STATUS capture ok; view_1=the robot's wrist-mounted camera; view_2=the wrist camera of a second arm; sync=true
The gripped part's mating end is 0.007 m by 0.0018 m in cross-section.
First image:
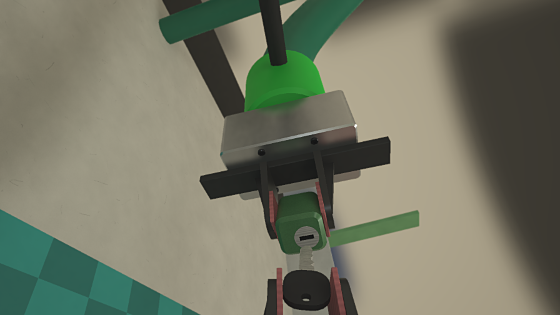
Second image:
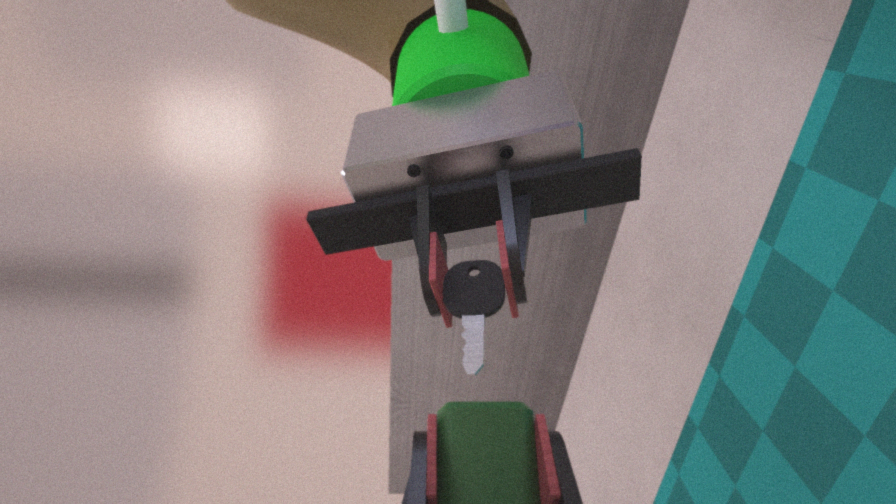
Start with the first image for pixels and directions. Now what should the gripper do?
Tilt the gripped part's back end 3 degrees to the right and 6 degrees toward the viewer, pivoting on its tip. Twist it 13 degrees anticlockwise, as seen from its back end. Then guide it straight in.
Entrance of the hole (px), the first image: (306, 237)
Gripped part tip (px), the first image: (307, 247)
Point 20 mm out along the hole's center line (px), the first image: (307, 258)
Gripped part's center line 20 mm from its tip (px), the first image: (306, 275)
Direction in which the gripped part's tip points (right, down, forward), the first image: [0.11, -0.37, 0.92]
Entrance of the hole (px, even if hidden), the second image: (472, 409)
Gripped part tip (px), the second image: (471, 374)
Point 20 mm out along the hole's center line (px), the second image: (470, 340)
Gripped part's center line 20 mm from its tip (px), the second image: (473, 312)
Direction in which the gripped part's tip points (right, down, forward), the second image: [-0.06, 0.84, -0.53]
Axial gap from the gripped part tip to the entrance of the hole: 9.7 mm
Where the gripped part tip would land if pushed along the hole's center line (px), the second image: (472, 409)
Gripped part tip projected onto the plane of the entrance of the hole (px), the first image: (306, 237)
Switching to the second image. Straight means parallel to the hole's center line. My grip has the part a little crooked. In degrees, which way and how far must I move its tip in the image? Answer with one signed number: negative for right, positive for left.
-3°
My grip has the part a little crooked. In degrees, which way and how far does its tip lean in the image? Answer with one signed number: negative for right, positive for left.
3°
